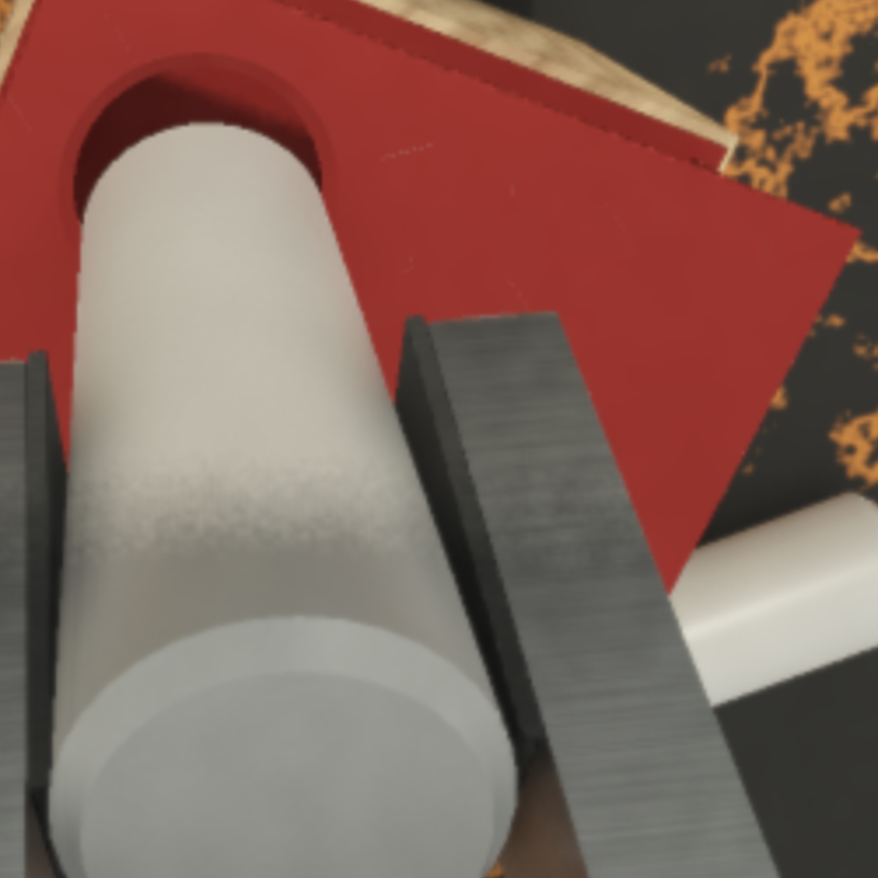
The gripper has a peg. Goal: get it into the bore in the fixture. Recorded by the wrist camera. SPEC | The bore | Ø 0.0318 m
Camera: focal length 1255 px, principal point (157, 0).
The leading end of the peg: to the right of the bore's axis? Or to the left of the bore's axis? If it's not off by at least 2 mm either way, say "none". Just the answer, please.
none
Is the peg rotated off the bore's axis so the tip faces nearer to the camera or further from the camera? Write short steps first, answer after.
If it were straight, the peg would be seen about 22° from end-on
It's seen about 28° from end-on
Its tail end leans 28 - 22 = 6° further from the camera, so its tip points nearer to the camera
=> nearer
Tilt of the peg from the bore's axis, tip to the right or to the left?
right
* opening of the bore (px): (198, 189)
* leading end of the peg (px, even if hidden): (203, 229)
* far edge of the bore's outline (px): (224, 303)
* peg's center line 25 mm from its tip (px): (219, 346)
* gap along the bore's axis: 9.7 mm
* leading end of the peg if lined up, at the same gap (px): (205, 217)
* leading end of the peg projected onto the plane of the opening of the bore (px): (197, 201)
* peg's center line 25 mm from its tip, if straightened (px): (224, 322)
